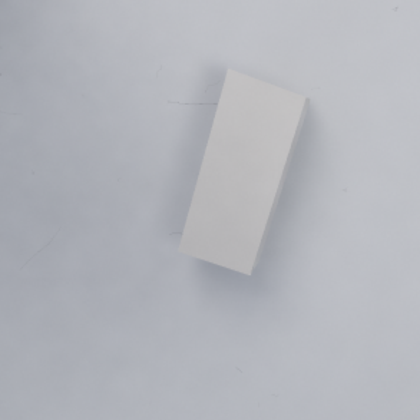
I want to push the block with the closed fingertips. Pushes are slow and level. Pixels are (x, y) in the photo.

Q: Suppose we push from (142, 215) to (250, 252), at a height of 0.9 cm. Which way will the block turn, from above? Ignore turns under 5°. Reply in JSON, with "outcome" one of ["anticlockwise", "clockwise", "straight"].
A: {"outcome": "anticlockwise"}

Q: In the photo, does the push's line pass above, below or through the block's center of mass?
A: Below it

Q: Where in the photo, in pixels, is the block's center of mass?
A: (245, 174)
